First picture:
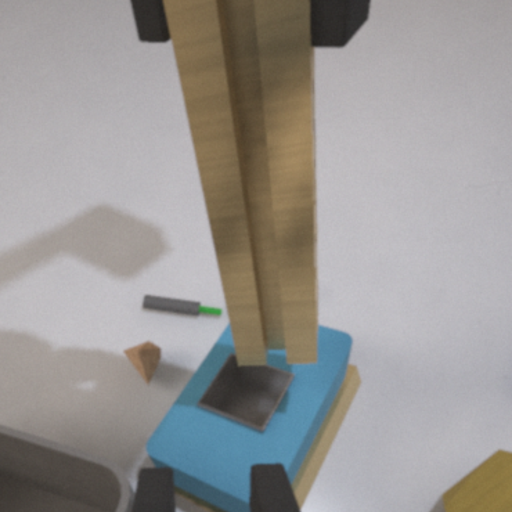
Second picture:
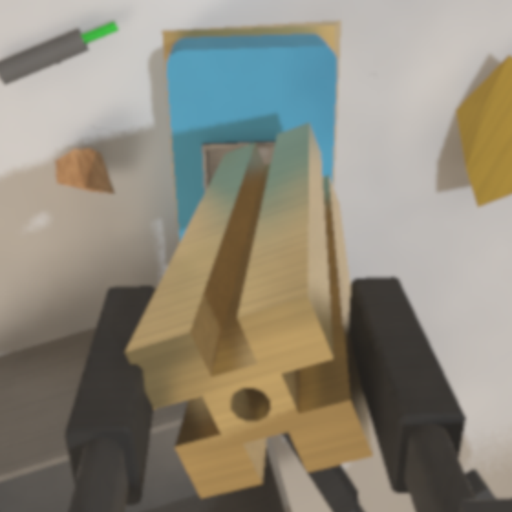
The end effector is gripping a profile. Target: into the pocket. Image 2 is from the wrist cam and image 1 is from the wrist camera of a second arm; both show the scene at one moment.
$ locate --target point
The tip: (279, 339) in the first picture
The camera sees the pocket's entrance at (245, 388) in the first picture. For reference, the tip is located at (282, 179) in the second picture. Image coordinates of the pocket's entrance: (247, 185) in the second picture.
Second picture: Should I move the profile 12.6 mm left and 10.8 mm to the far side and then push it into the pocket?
Not yet. Tilt the profile's tail end 6.6° right and 6.8° to the far side, pivoting on its tip. Twist it 20.9° clockwise, as seen from its tail end. Then make that move, and slide it straight in.

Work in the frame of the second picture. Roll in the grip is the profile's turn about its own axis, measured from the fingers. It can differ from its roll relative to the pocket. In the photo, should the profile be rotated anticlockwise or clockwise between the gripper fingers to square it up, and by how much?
It should be rotated 20.6° clockwise between the fingers.
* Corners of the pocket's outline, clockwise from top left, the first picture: (231, 354), (291, 374), (261, 427), (200, 402)
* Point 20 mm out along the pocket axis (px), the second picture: (250, 207)
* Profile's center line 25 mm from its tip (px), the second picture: (279, 203)
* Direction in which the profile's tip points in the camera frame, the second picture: [0.10, -0.35, 0.93]
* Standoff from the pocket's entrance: 24.7 mm
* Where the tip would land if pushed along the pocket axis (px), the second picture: (276, 153)
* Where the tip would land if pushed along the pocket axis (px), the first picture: (279, 376)

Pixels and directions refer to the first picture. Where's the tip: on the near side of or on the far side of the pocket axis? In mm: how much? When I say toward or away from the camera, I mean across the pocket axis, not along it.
5.7 mm to the far side

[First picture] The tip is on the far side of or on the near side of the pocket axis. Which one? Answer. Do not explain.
Far side
